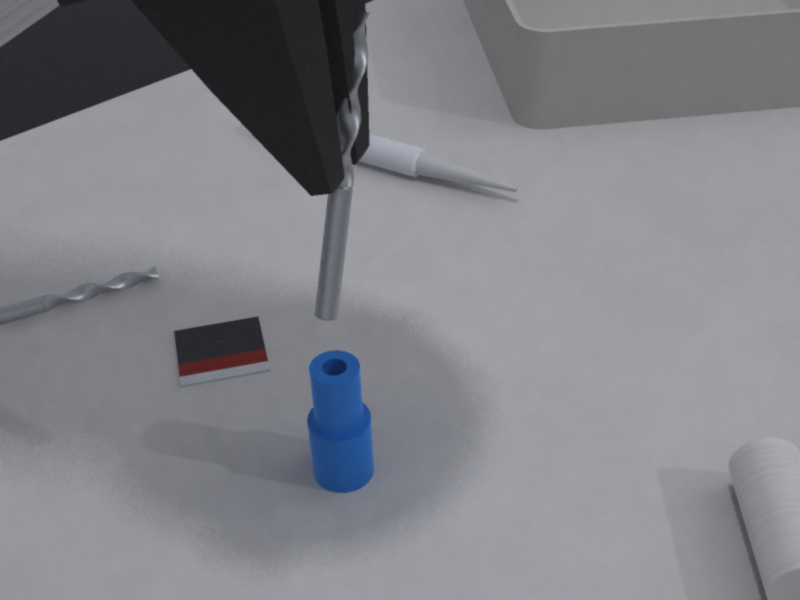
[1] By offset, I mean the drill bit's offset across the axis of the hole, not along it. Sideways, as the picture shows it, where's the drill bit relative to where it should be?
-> Too far left

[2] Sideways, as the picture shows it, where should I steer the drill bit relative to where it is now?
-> Further right

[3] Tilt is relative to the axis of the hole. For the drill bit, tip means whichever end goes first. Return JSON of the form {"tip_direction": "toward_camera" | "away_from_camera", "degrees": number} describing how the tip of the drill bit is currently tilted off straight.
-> {"tip_direction": "toward_camera", "degrees": 24}

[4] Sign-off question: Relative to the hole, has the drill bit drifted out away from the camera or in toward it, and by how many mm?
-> In toward the camera, 10 mm

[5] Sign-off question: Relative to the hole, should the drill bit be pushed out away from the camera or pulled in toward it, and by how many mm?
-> Out away from the camera, 10 mm

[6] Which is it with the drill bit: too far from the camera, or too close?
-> Too close to the camera, 10 mm.

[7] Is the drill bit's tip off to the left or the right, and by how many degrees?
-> The left, 11°

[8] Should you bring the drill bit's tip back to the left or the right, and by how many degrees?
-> The right, 11°

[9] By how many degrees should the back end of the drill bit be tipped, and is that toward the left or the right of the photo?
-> 11°, toward the left.
